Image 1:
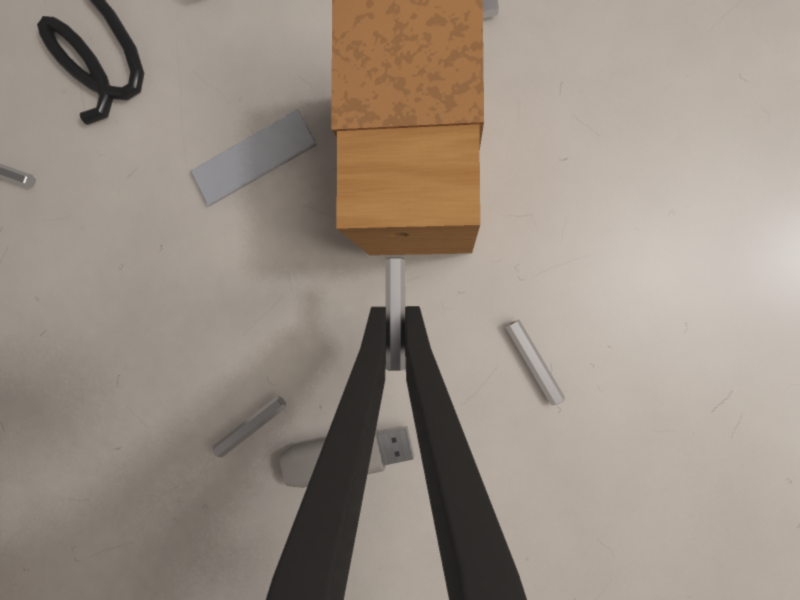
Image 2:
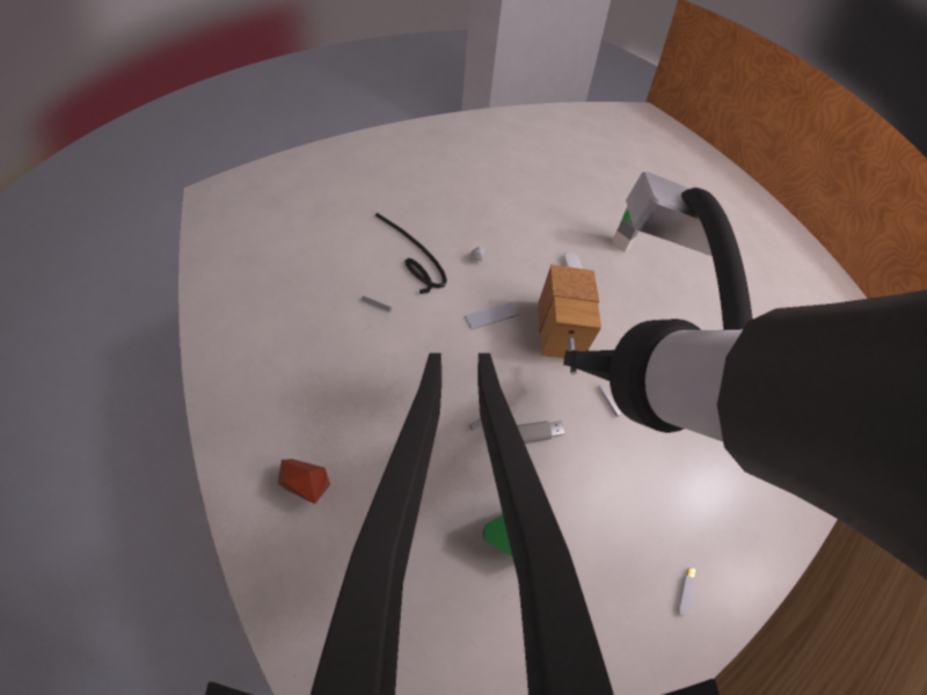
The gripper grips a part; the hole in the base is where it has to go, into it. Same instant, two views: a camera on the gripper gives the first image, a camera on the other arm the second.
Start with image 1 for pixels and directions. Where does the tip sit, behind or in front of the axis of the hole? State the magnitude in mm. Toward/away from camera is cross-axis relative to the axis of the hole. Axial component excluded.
0.1 mm in front
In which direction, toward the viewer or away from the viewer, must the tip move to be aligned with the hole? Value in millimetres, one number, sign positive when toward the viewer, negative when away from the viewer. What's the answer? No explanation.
-0.1
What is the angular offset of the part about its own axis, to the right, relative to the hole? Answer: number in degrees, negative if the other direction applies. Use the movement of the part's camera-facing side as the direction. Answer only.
6.8
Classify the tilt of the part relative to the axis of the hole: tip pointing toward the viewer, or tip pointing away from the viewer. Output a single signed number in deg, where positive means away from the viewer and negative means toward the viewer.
0.0
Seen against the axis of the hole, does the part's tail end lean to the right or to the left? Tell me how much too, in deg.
0.0°
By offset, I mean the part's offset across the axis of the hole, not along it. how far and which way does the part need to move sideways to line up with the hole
0.9 mm right
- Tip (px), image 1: (395,258)
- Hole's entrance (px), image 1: (398,234)
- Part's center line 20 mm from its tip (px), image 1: (395,323)
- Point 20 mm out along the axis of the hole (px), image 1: (398,299)
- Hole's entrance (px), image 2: (571,332)
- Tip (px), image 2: (570,339)
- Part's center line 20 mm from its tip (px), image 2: (572,358)
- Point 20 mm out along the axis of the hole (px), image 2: (572,351)
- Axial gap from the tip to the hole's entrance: 7.3 mm
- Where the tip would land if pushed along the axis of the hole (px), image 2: (570,332)
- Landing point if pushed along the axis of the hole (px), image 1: (395,234)
